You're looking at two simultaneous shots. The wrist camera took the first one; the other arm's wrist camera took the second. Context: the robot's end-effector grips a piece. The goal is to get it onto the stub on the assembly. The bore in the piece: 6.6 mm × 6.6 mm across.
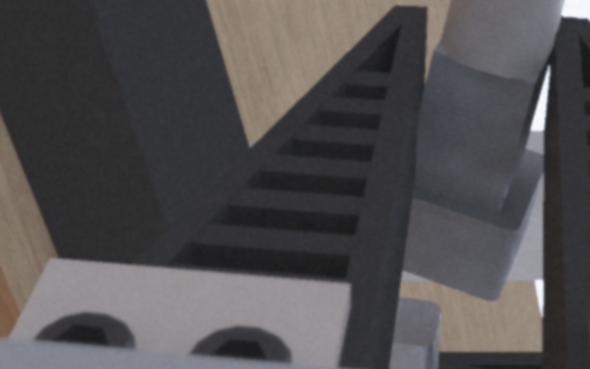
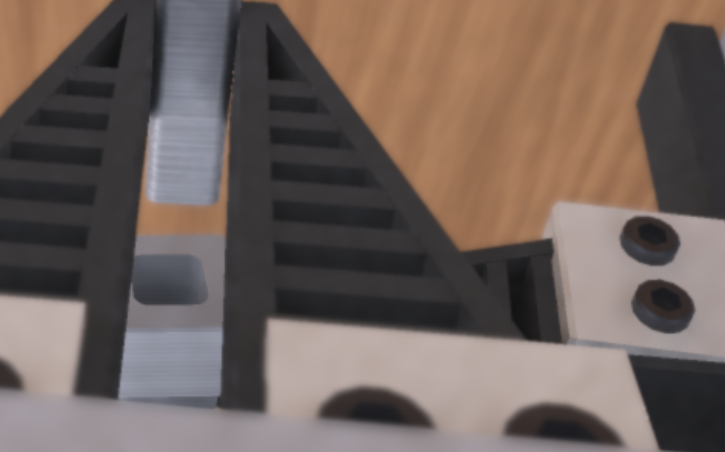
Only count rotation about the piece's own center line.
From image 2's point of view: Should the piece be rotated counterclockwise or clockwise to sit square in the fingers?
clockwise
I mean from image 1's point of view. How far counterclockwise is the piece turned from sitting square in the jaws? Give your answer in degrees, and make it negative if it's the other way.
-12
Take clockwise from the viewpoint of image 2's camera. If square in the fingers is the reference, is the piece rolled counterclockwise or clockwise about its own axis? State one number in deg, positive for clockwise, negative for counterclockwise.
-12
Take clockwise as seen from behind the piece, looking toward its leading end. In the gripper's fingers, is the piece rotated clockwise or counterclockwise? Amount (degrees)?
clockwise, 12 deg
